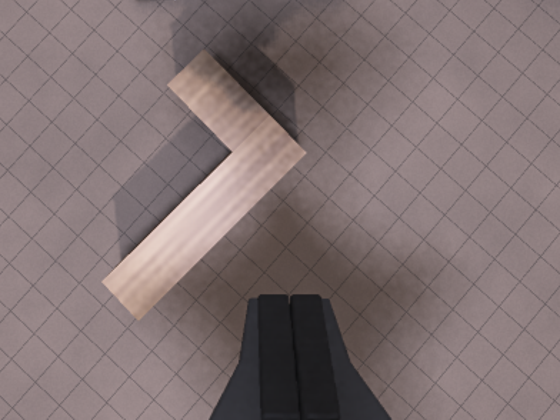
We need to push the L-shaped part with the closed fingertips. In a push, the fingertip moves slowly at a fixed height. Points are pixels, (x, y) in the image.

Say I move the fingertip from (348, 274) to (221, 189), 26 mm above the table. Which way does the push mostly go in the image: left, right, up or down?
left

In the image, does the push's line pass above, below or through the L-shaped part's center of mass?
Through it

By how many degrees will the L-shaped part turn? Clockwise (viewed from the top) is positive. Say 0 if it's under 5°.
0
